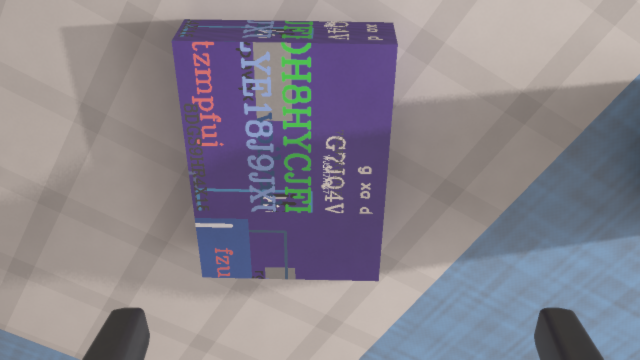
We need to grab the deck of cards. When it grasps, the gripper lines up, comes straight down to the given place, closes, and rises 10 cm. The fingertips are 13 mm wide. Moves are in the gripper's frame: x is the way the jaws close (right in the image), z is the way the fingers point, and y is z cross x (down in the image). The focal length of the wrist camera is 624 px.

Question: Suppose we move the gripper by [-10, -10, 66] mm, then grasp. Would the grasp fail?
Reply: No.
